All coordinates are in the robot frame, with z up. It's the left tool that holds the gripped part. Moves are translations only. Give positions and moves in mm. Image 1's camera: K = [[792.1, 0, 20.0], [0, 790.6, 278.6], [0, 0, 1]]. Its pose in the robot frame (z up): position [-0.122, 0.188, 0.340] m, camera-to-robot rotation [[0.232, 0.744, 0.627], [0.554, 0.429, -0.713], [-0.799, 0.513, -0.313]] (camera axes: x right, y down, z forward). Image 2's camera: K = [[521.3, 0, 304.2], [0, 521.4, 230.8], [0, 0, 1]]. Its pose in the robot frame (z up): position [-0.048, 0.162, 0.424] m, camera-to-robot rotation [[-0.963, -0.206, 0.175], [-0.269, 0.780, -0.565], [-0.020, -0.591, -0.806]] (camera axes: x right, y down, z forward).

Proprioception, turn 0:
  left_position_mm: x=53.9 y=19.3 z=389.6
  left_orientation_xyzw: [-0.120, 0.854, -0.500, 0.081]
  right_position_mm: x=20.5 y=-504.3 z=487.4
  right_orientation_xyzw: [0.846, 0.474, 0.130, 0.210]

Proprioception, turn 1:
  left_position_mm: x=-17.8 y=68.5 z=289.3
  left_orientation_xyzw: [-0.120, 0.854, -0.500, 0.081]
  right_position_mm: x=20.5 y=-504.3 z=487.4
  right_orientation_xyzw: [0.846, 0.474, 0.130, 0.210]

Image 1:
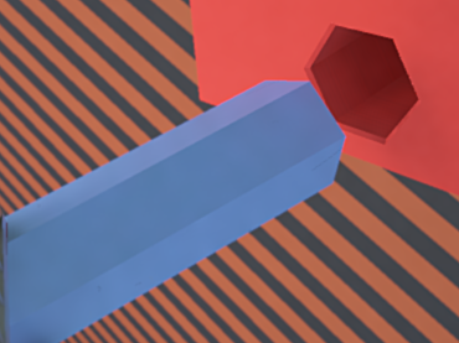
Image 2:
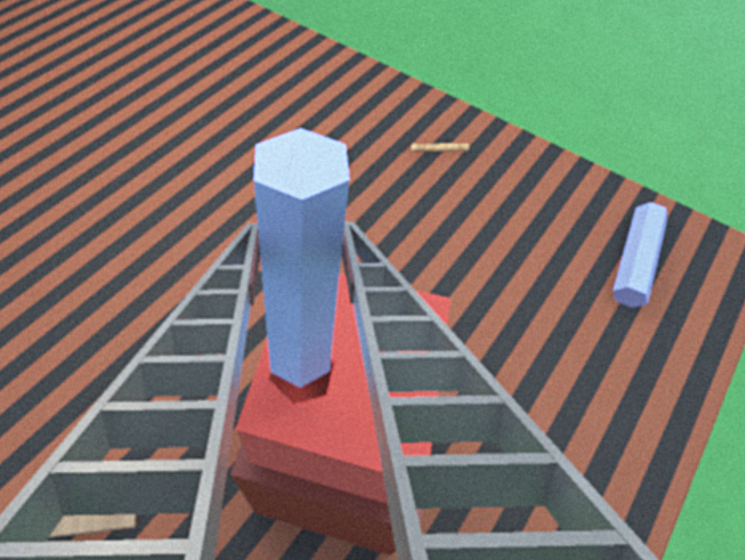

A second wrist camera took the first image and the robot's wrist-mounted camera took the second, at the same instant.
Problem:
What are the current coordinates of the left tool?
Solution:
x=-17.8 y=68.5 z=289.3

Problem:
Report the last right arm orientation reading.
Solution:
[0.846, 0.474, 0.130, 0.210]
